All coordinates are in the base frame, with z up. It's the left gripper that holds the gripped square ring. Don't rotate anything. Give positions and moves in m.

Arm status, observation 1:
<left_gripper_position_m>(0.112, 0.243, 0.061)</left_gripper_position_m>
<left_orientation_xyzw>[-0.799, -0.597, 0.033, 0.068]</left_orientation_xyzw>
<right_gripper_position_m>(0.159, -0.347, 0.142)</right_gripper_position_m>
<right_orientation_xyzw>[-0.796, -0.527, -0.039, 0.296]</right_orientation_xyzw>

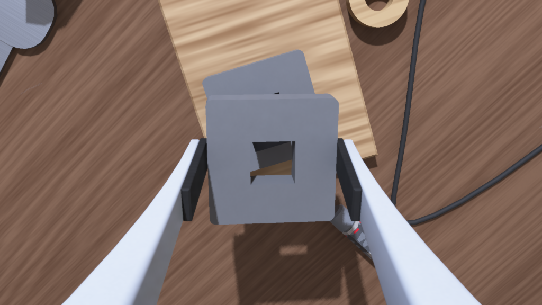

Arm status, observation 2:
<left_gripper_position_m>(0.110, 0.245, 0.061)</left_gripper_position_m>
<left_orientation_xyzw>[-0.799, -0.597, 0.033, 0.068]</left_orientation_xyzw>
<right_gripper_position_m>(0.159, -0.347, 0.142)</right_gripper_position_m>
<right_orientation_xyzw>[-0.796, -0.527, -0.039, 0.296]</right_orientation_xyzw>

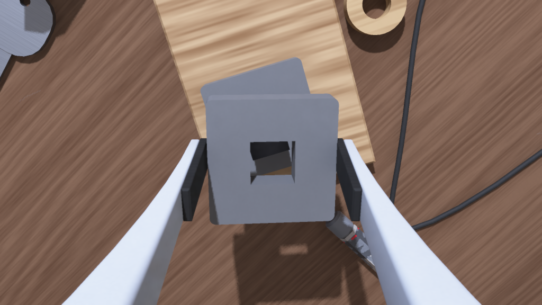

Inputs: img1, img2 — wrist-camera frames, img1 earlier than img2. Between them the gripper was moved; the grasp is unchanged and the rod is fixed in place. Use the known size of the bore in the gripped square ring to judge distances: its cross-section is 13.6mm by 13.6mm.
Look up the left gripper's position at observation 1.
(0.112, 0.243, 0.061)
